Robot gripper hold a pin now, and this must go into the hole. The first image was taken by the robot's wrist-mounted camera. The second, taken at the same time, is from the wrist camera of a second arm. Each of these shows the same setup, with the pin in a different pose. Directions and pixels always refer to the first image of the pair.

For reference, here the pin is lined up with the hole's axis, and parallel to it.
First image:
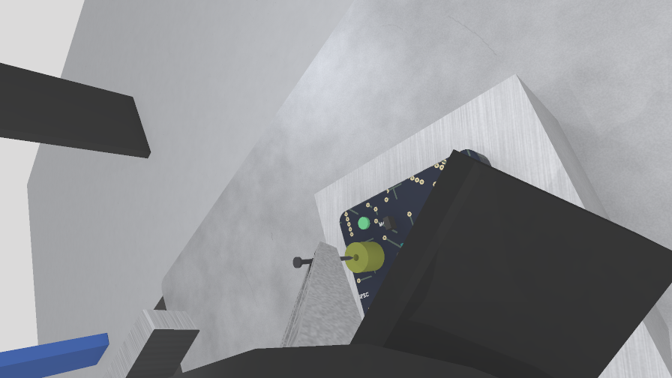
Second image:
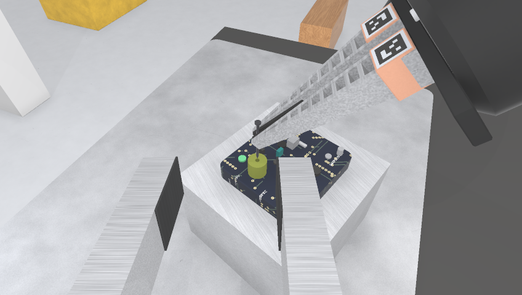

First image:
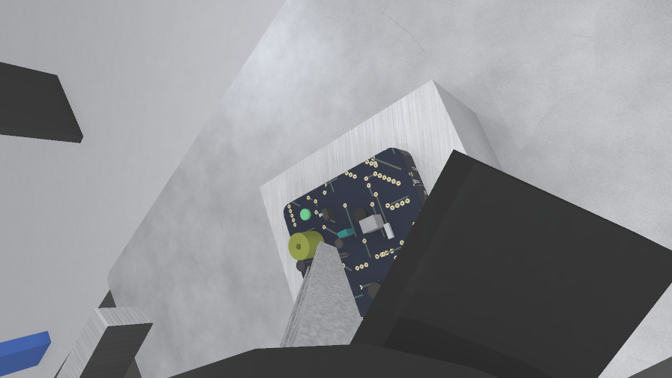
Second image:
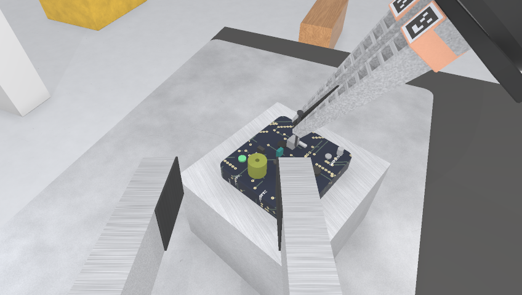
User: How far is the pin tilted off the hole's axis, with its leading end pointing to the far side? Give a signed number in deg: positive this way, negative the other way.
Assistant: 0
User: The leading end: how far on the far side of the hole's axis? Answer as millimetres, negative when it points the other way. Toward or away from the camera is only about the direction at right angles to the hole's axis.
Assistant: -27.4
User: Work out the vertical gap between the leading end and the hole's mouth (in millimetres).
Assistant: 0.3 mm
